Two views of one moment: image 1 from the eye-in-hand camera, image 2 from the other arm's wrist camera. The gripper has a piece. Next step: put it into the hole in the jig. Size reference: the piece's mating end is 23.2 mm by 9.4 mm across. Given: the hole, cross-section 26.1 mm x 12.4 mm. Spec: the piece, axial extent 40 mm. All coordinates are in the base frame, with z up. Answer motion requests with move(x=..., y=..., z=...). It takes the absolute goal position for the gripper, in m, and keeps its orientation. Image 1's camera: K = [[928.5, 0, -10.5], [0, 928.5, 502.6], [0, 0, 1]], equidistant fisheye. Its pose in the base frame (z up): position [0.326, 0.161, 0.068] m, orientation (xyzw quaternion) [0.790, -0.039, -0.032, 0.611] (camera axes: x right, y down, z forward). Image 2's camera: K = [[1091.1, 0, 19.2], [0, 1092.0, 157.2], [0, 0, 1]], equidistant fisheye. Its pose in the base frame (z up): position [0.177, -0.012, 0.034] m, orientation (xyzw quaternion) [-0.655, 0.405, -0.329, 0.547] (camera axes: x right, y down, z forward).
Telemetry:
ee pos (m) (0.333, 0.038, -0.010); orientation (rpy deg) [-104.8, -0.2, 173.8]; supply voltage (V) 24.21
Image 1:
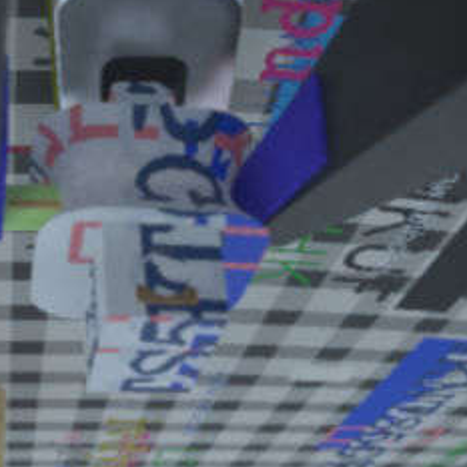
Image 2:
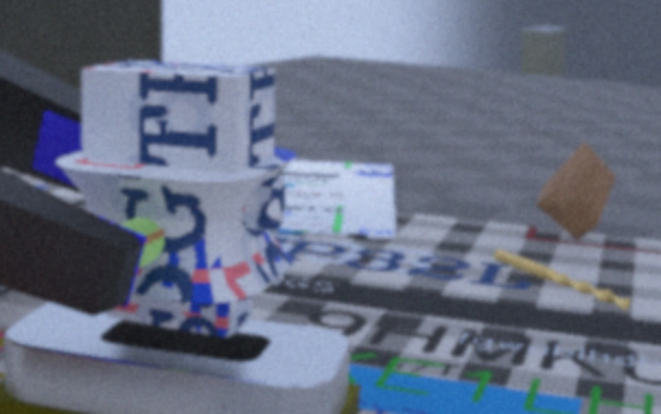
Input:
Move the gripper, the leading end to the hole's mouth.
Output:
move(x=0.335, y=0.037, z=-0.014)
